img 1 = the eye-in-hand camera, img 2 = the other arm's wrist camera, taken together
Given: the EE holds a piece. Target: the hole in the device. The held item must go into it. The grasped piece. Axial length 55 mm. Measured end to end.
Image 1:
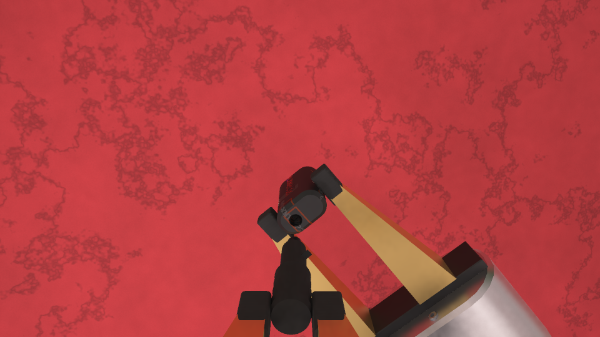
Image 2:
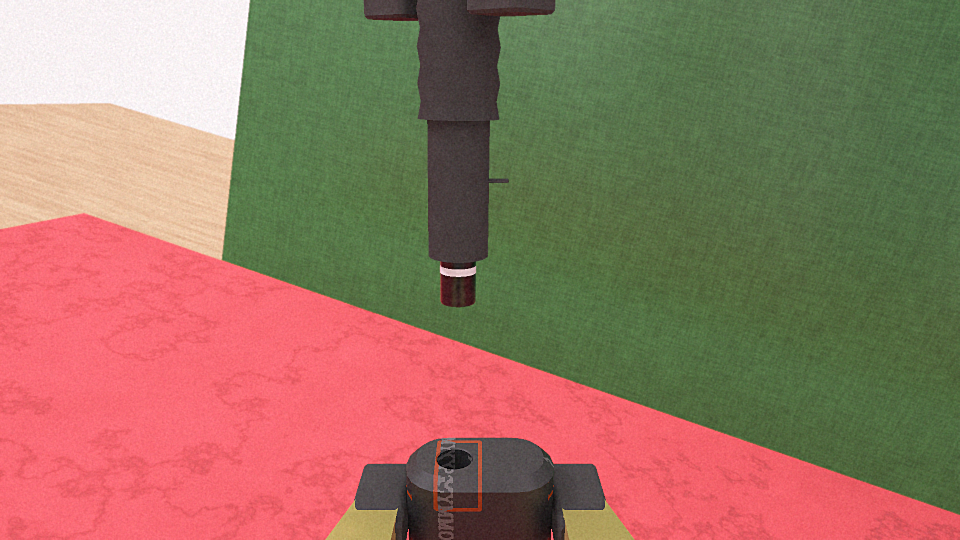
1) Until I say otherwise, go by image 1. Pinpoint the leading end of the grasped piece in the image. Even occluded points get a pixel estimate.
(294, 242)

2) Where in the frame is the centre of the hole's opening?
(295, 220)

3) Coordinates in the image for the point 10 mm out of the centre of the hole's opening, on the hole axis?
(295, 228)

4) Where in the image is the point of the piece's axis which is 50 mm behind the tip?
(291, 307)

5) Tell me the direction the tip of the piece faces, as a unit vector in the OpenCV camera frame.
[0.01, -0.23, 0.97]

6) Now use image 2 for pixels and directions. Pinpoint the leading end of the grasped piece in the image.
(458, 301)

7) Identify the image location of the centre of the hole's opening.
(454, 458)

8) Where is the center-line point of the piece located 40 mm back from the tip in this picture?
(458, 58)

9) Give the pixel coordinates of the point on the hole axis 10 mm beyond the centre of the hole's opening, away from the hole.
(453, 409)

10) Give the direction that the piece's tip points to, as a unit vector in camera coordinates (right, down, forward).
[-0.01, 0.96, 0.26]

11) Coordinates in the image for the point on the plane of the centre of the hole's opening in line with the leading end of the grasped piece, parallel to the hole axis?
(459, 451)

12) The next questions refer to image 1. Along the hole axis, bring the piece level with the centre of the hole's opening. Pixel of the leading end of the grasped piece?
(294, 216)

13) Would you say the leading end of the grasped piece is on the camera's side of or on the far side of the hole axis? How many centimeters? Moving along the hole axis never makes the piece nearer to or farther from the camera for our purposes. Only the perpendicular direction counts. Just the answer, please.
camera's side, 0.23 cm

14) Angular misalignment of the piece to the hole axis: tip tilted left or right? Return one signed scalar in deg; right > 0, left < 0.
1.2

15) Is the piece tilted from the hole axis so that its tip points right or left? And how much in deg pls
right, 1.2°

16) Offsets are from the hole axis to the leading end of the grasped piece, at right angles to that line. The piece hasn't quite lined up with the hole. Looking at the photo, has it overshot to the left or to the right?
It has overshot to the left.

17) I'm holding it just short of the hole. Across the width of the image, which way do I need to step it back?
To the right.

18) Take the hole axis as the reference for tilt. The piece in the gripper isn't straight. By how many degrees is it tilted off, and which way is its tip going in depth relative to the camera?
2.4°, tip away from the camera

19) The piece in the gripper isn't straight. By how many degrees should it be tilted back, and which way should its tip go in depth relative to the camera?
2.4°, tip toward the camera

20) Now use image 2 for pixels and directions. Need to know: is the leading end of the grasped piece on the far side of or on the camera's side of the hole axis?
far side

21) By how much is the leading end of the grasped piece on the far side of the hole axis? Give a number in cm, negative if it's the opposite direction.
0.22
